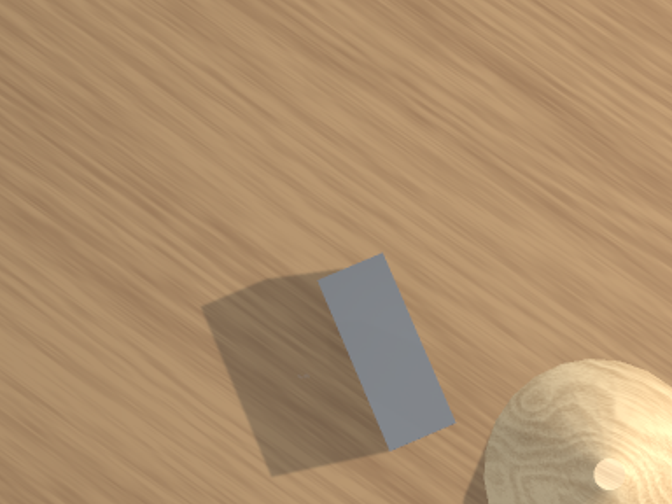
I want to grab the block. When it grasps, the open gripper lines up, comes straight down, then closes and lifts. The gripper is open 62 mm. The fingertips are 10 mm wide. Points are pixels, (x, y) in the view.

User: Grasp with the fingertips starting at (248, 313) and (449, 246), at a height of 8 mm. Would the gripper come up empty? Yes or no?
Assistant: No
